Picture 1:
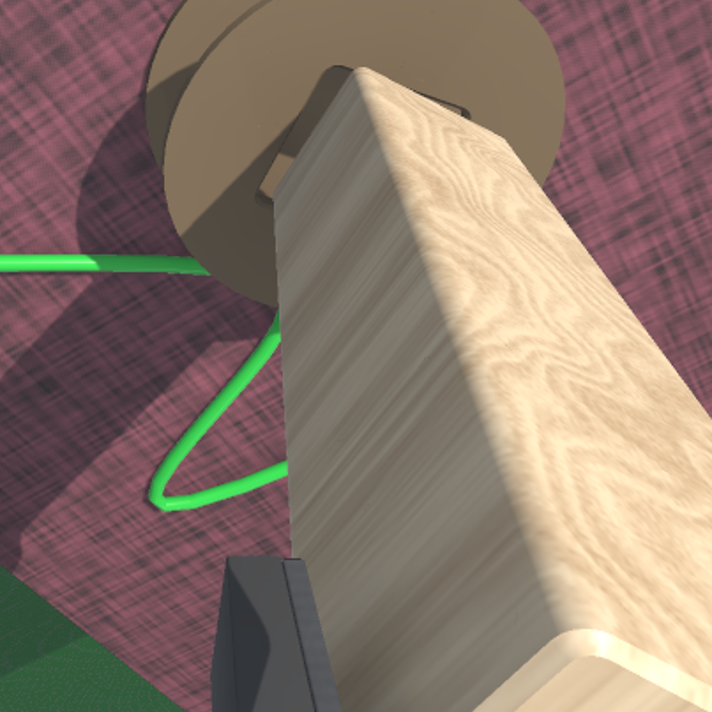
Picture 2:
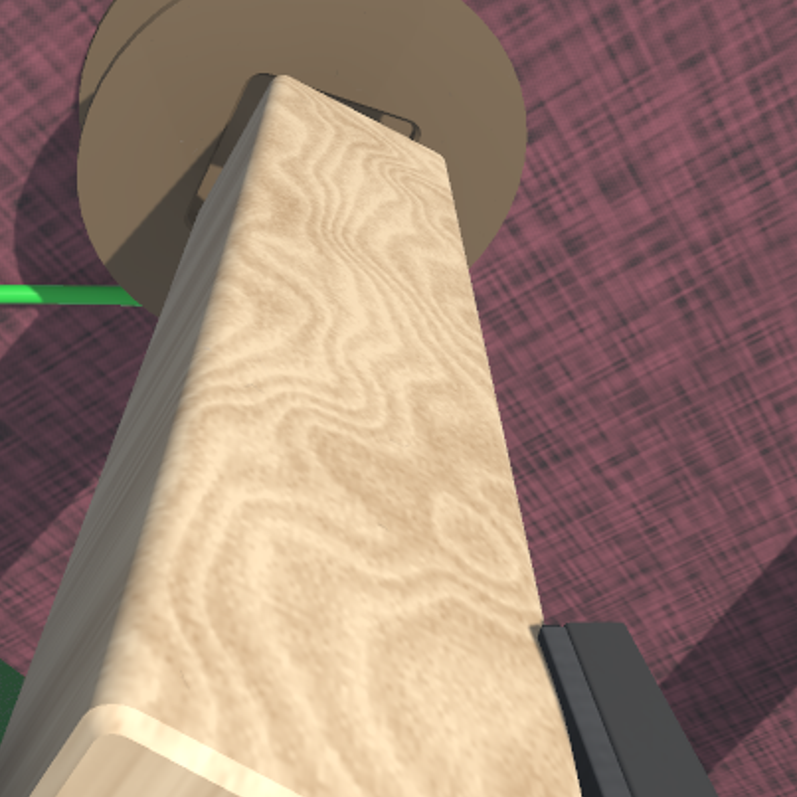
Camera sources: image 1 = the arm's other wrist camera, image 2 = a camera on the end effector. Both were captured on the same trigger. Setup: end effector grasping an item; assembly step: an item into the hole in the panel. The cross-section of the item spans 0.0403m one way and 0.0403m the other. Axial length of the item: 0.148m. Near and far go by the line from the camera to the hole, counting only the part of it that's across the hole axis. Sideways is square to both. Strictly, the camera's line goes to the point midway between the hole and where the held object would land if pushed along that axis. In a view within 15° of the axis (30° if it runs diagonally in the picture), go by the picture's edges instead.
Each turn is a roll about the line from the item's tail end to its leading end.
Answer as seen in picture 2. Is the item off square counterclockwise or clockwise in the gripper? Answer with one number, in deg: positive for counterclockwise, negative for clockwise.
-25
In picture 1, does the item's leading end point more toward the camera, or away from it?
away
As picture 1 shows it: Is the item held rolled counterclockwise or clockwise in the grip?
clockwise
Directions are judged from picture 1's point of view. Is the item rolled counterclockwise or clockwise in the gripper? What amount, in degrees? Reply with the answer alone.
clockwise, 25°
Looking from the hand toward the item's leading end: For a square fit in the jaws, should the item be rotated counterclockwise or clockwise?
counterclockwise
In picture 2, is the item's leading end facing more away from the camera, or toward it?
away
